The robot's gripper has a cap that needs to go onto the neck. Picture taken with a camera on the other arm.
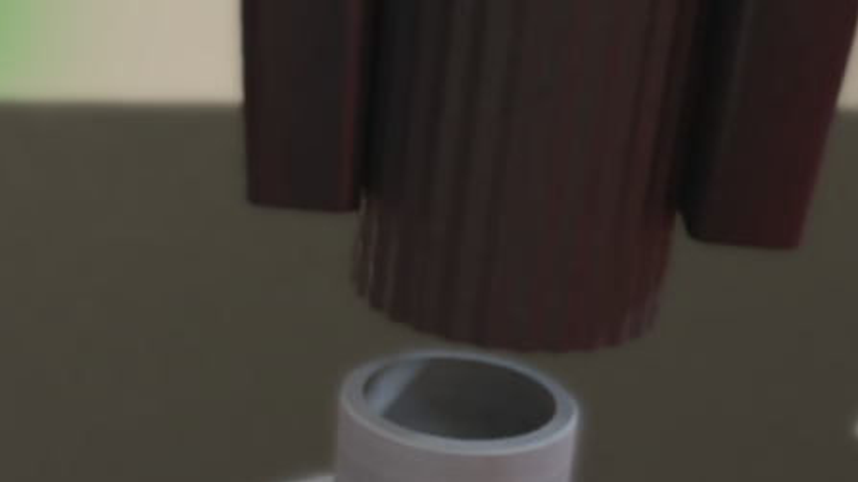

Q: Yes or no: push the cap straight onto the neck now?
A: No. Move the cap 3 mm left and 3 mm to the near side. Then slide it straight on.
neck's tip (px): (459, 397)
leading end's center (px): (505, 291)
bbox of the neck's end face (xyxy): [346, 350, 573, 448]
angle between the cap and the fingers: 1 degree
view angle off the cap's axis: 69 degrees
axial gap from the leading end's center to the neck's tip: 9 mm
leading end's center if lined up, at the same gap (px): (469, 300)
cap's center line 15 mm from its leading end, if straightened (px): (524, 123)
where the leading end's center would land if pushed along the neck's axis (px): (494, 387)
